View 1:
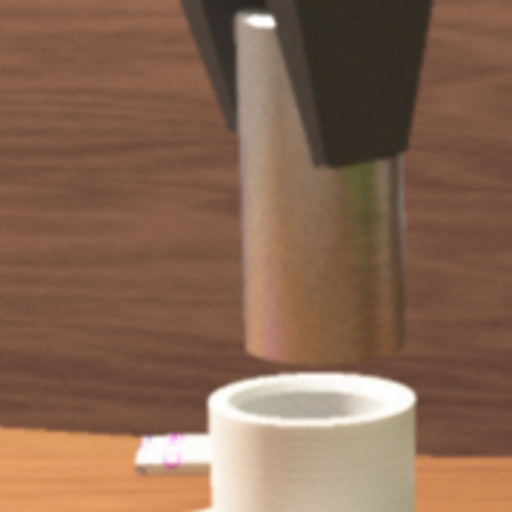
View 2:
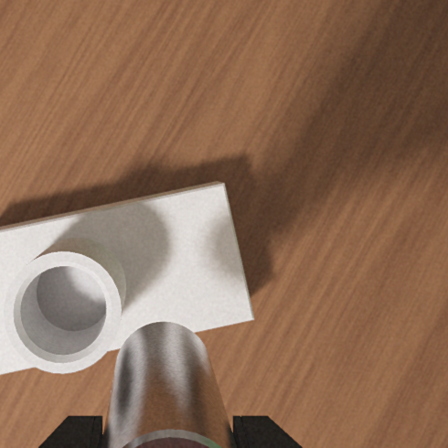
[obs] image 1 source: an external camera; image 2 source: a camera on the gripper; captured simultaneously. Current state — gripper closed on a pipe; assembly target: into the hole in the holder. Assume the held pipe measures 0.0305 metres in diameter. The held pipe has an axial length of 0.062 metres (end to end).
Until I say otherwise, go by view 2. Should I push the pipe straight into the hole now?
No. Shift the pipe 37 mm to the left and 4 mm nearer to the camera. Then push it straight in.
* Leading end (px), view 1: [325, 345]
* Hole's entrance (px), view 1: [311, 399]
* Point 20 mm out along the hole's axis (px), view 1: [309, 303]
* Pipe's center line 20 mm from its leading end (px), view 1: [323, 241]
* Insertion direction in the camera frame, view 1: [0.01, 0.94, 0.34]
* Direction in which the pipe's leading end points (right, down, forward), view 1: [0.01, 0.94, 0.34]
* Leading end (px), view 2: [163, 371]
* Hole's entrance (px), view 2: [62, 311]
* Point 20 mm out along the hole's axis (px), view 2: [50, 331]
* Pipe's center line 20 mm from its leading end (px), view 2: [165, 403]
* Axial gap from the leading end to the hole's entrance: 20 mm
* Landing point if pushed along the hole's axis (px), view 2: [162, 347]
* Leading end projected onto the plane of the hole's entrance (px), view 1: [327, 446]
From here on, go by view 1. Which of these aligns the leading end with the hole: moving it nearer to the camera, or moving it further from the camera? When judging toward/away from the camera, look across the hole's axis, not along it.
Further
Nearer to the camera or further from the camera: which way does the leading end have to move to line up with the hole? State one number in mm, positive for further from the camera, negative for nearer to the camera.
37
